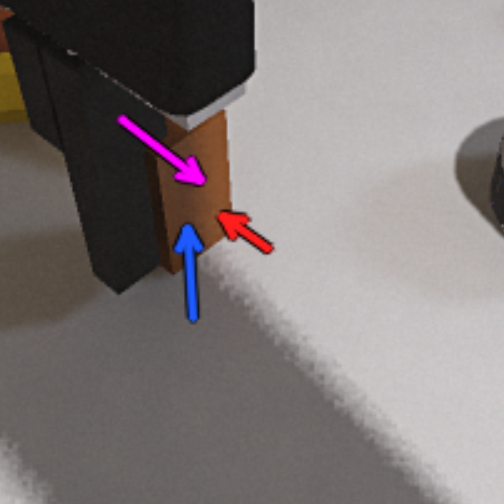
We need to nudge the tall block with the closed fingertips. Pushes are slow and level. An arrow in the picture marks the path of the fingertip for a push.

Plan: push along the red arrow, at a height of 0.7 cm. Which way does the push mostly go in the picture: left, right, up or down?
left

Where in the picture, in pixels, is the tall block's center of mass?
[183, 186]

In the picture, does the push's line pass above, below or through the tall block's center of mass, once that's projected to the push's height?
Above it

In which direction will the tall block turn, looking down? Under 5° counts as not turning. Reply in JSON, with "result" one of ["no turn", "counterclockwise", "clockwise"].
{"result": "counterclockwise"}
